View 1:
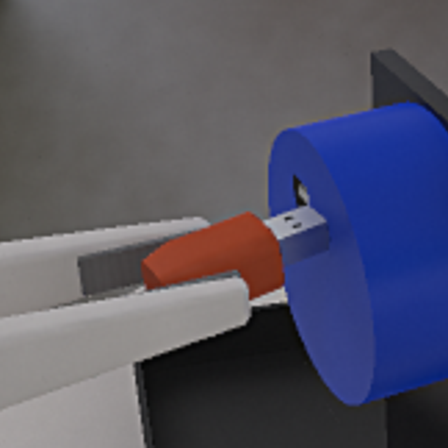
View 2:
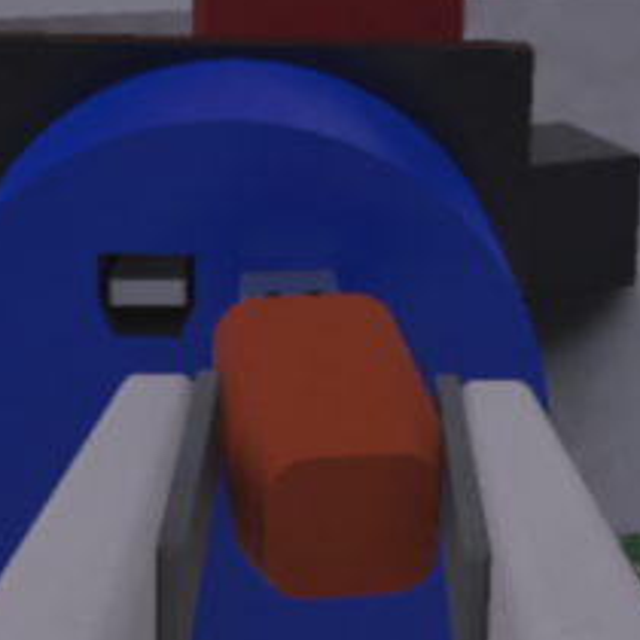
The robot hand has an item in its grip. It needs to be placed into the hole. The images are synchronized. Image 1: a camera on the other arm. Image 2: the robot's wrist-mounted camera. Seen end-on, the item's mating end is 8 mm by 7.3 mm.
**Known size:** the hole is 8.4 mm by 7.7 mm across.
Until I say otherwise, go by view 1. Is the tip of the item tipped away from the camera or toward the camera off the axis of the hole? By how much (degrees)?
5 deg away
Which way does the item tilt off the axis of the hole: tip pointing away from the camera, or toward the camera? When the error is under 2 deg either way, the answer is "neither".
Away
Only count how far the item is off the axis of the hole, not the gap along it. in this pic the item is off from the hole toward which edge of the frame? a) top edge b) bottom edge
b
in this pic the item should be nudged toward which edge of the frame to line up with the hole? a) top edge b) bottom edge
a
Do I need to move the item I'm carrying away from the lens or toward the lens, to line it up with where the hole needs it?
I need to move it away from the lens.
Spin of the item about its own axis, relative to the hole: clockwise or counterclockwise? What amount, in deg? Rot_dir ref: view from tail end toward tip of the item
0 deg
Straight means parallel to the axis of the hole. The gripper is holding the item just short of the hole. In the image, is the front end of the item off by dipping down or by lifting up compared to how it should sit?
up
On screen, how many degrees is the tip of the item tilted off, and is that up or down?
6°, up
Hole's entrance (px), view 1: [300, 197]
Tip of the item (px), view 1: [320, 228]
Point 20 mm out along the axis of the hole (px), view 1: [208, 220]
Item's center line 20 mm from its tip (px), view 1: [230, 262]
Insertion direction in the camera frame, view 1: [0.90, -0.27, 0.34]
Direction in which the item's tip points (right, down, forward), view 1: [0.84, -0.38, 0.40]
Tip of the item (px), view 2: [284, 309]
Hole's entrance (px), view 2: [146, 295]
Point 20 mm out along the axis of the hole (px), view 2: [123, 387]
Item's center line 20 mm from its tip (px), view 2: [317, 414]
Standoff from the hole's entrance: 0.6 mm
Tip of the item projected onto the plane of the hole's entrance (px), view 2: [284, 307]
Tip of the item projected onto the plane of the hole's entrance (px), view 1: [323, 227]
